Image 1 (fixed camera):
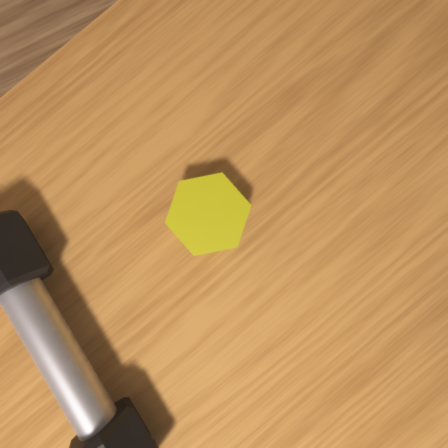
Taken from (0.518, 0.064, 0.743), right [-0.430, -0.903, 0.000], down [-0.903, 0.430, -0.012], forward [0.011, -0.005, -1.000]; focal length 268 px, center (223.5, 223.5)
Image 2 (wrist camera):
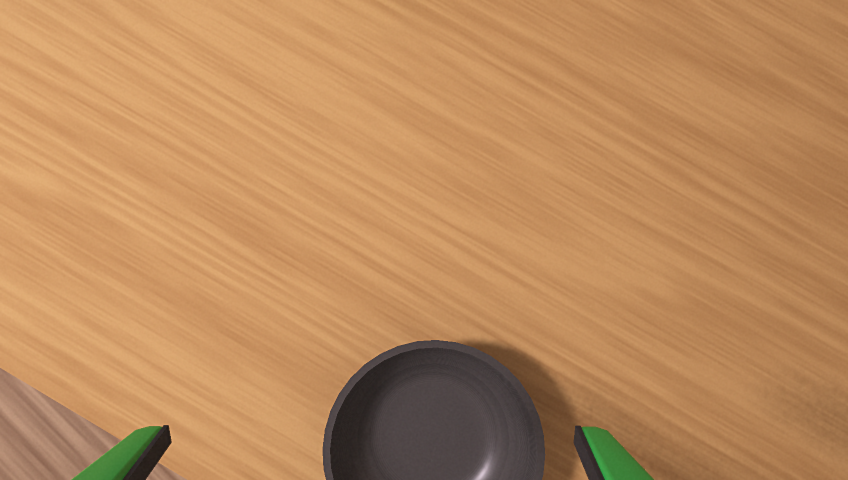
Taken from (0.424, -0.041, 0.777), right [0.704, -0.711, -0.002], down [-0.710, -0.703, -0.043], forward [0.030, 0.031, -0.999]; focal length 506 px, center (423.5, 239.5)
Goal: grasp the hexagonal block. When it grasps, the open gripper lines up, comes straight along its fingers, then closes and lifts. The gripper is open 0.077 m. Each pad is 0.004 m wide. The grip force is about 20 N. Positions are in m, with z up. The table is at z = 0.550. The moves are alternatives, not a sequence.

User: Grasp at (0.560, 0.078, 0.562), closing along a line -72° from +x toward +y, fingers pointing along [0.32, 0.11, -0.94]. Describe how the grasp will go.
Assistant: It slips out as the fingers close.

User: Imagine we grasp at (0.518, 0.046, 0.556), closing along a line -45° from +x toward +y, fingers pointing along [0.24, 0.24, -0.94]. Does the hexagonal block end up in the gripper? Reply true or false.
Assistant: false

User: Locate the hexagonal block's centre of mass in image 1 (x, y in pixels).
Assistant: (208, 214)
